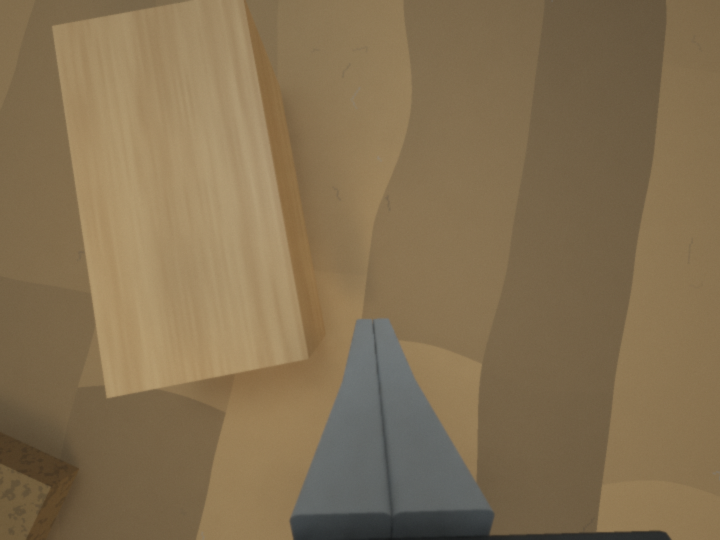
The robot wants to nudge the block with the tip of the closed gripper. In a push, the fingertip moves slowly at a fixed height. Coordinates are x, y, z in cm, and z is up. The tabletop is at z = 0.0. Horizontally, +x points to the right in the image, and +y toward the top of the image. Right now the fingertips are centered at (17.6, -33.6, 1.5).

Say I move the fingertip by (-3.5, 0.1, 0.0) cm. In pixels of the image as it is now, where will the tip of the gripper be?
(276, 332)

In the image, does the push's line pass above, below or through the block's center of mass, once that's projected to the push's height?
Below it

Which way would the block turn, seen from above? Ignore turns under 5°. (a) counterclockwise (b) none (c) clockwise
c
